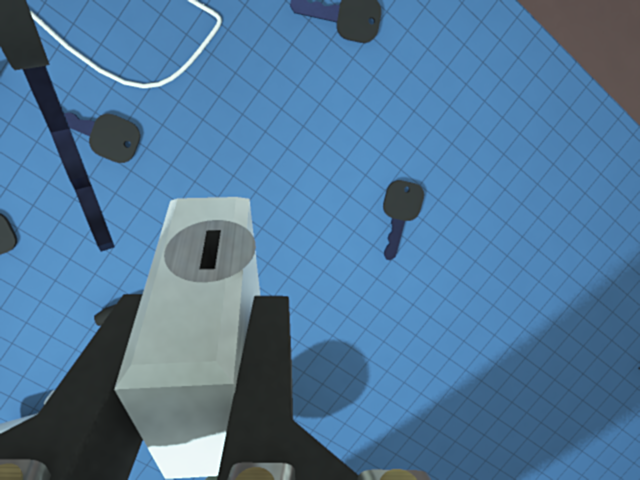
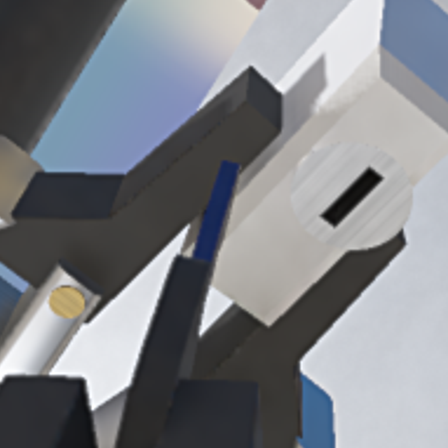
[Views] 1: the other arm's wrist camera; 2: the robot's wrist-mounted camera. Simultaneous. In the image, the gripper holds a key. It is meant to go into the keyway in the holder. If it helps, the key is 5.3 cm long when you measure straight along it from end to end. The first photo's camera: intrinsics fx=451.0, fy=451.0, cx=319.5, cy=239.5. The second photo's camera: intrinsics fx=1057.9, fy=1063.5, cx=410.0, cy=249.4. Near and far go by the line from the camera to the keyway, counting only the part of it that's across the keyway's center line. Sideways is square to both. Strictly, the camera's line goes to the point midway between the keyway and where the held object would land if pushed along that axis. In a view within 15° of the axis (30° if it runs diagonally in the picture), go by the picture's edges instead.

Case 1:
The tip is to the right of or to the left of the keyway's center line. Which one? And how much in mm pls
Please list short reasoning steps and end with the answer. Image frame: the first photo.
Tip at (106, 244), keyway at (210, 249)
Gap along the axis ≈ 6.3 mm
Pushed straight in, it lands at (118, 273)
Its miss has a component of 95.3 px to the left
Scale that way ≈ 6.56 px/mm
Offset = 95.3 / 6.56 = 14.5 mm
Answer: left, 14.5 mm
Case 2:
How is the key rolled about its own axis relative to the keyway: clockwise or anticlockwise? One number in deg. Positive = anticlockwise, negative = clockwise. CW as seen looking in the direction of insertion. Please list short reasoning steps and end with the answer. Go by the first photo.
Across its tip, its midline runs from (98, 246) to (113, 241)
Matched to the keyway, that would run from (99, 244) to (113, 244)
So it's rolled about 27° anticlockwise
Answer: 27
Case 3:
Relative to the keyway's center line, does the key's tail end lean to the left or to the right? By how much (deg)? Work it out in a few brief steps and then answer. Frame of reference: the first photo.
Tip at (106, 244)
30 mm back along its center line: (19, 28)
If it were straight, that would be at (16, 28)
The difference has a component of 3.4 px to the right
At about 11.11 px/mm, that's 3.4 / 11.11 = 0.3 mm
Its tail end leans asin(0.3 / 30) = 1° that way, so its tip points to the left
Answer: right, 1°
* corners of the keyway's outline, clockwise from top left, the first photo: (206, 230), (221, 230), (215, 269), (199, 269)
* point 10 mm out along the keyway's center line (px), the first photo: (200, 201)
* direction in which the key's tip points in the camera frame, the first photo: [-0.03, 0.74, 0.68]
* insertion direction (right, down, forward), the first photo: [-0.02, 0.74, 0.68]
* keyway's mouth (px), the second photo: (351, 197)
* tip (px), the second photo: (228, 182)
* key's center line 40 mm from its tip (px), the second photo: (154, 424)
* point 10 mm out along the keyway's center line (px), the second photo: (346, 241)
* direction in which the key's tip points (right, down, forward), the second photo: [0.01, -0.55, 0.84]
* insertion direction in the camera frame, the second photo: [0.01, -0.54, 0.84]
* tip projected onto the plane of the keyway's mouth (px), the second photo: (237, 156)
